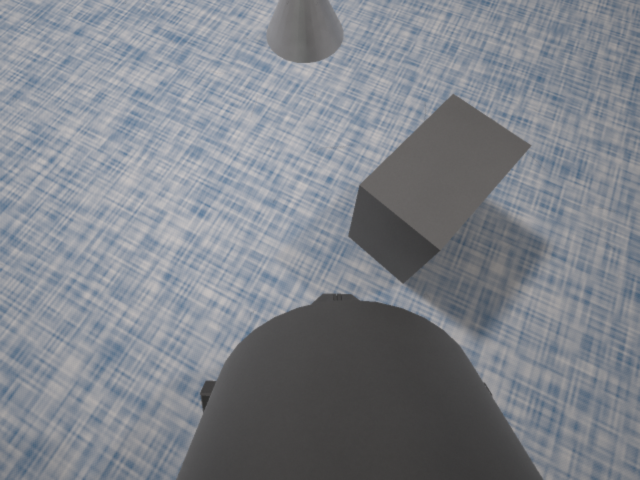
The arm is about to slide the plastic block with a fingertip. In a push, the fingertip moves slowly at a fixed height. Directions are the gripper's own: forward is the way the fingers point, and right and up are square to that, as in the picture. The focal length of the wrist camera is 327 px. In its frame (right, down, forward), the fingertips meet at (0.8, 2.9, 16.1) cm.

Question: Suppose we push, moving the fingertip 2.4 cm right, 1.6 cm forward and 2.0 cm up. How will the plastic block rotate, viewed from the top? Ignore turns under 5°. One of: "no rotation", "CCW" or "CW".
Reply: no rotation

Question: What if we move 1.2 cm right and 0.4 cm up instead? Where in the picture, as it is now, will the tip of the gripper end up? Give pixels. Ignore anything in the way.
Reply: (362, 293)
